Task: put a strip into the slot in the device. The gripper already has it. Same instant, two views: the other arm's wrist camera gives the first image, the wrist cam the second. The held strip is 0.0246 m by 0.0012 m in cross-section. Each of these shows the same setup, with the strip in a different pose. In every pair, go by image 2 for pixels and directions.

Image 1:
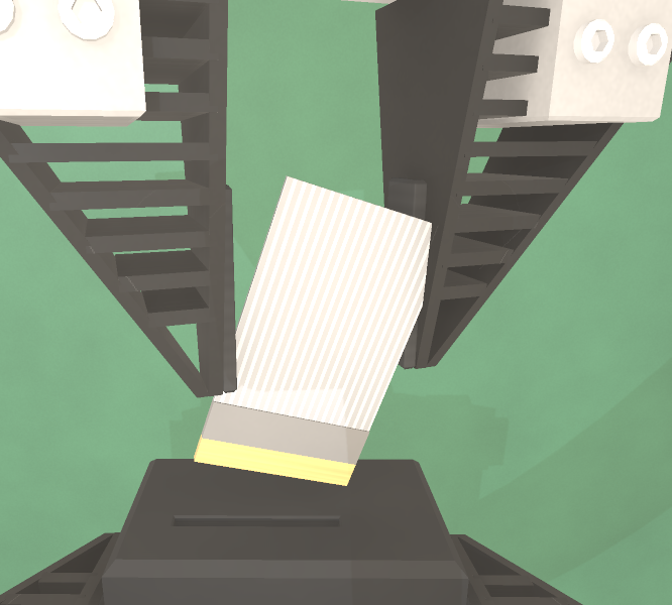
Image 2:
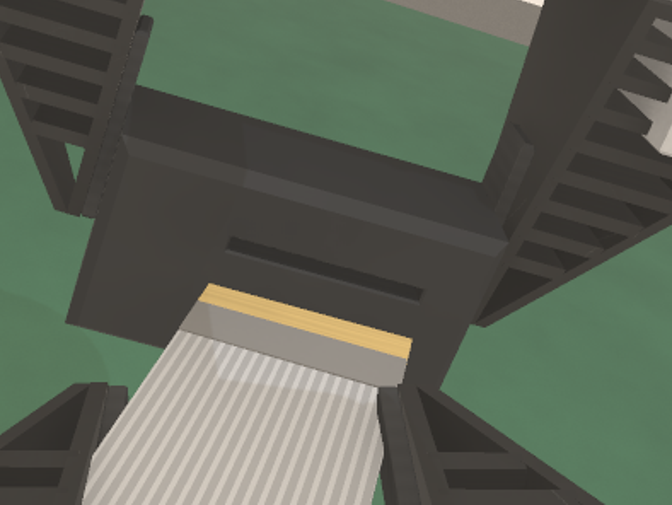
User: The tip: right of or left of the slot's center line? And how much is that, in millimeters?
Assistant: 3 mm left
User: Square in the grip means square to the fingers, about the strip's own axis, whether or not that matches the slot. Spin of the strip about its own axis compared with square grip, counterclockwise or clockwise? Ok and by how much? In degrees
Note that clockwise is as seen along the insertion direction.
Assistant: 6° clockwise
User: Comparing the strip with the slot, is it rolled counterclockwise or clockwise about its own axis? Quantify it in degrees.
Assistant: 12° counterclockwise
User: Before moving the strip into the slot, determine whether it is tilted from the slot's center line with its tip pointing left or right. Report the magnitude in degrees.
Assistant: 17° right
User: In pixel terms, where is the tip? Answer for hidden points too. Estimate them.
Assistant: (306,314)
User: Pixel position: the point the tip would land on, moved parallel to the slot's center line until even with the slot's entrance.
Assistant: (303,274)

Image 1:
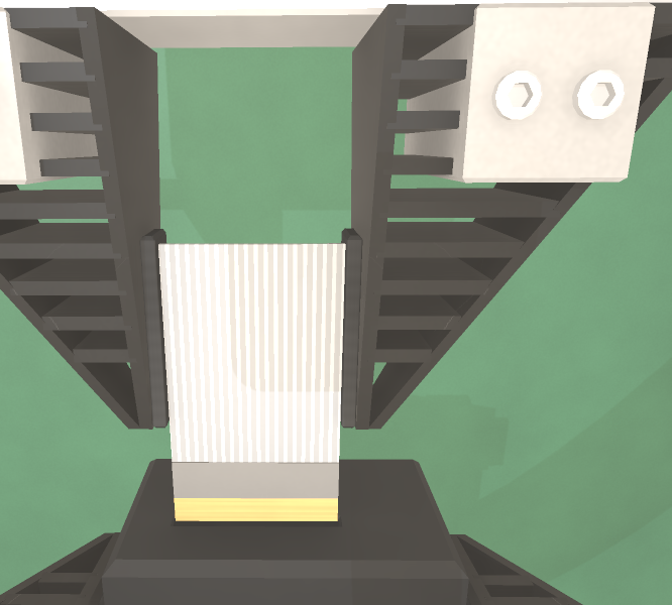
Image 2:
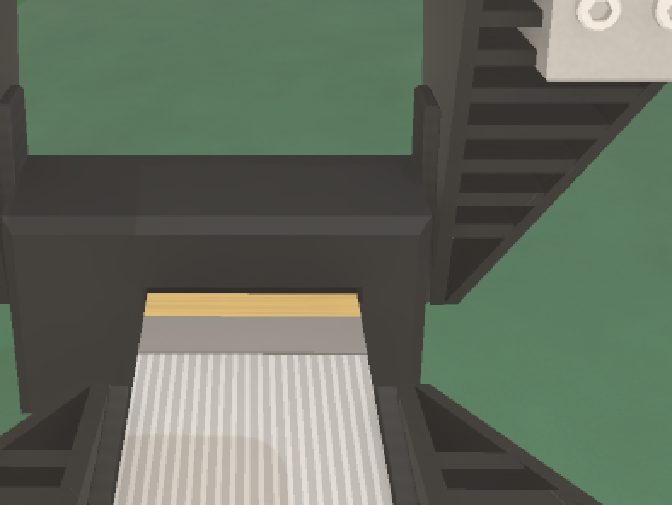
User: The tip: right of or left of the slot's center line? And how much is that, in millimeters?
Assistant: 0 mm
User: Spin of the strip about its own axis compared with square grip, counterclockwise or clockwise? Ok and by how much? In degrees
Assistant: 0°
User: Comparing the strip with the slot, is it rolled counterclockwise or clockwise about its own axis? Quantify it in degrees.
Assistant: 0°
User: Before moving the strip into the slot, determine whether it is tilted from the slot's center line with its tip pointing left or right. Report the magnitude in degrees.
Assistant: 0°
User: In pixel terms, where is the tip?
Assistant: (252,298)
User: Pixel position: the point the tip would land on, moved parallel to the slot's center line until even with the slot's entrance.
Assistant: (252,295)

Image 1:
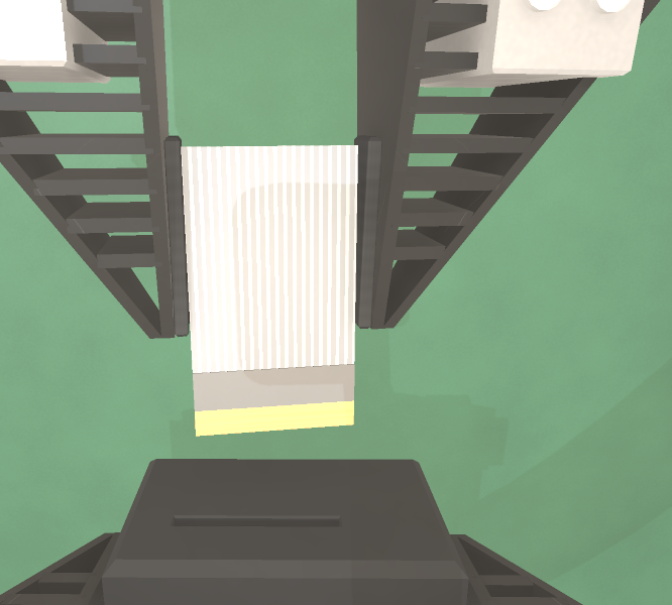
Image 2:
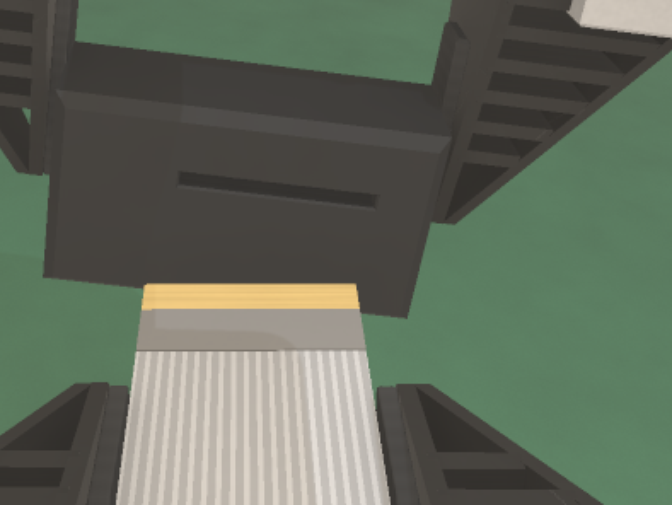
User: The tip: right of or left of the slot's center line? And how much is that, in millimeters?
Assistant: 4 mm left
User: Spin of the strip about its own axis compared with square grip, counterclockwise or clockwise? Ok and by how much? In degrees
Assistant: 0°
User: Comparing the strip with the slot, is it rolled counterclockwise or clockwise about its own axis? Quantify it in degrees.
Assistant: 8° counterclockwise
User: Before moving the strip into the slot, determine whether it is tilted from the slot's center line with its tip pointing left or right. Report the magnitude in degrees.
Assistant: 0°
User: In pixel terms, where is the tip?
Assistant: (250,288)
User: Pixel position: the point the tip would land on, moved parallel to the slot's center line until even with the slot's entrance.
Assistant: (249,222)
